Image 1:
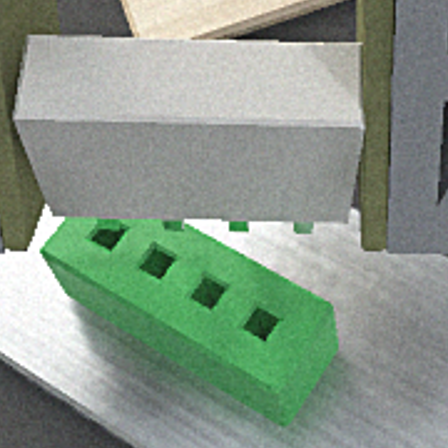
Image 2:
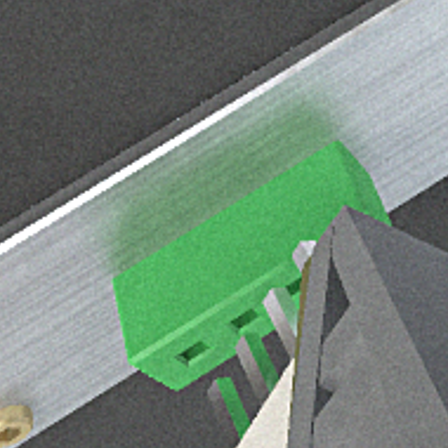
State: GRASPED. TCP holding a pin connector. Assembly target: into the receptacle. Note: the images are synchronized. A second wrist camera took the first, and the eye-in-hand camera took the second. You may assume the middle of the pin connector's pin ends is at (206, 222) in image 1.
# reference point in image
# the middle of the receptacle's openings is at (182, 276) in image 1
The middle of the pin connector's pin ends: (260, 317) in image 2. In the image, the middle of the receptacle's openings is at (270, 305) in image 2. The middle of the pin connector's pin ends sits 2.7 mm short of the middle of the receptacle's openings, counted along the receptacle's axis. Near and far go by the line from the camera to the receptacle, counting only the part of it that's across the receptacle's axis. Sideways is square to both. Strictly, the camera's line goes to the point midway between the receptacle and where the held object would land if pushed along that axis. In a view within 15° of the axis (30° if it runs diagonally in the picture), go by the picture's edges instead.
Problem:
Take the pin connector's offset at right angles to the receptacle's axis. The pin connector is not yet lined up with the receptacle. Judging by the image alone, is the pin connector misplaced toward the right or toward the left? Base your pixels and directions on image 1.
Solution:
Toward the right
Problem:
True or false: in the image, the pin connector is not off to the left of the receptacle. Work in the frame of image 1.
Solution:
True
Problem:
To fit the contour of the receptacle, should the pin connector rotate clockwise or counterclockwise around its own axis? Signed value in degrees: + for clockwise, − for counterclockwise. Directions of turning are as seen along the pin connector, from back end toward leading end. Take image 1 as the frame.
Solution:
32
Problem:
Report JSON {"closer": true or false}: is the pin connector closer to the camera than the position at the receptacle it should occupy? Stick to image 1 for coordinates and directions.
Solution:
{"closer": false}
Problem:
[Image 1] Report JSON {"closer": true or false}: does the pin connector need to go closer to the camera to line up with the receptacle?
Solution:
{"closer": true}
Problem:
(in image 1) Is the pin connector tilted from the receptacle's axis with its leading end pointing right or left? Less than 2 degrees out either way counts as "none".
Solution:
left
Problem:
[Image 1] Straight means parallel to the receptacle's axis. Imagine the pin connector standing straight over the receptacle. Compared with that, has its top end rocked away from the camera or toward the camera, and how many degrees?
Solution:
Toward the camera, 7 degrees.
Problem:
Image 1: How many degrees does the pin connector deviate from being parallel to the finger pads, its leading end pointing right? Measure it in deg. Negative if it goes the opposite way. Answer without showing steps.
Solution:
-3
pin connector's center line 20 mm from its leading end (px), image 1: (194, 96)
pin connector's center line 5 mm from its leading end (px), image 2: (285, 369)
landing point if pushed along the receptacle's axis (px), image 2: (251, 289)
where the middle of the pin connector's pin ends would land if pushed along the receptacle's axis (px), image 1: (212, 238)
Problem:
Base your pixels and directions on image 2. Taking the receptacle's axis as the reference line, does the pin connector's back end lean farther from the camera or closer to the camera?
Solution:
closer
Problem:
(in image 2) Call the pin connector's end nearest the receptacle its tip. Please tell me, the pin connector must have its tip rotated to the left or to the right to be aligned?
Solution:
To the right.
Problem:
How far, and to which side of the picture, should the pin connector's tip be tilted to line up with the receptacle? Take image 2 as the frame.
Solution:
8° to the right
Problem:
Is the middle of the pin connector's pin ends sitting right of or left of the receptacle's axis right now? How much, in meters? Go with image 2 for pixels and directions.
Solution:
left, 0.001 m
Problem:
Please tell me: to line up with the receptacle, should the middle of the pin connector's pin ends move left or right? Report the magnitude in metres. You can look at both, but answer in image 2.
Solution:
right, 0.001 m
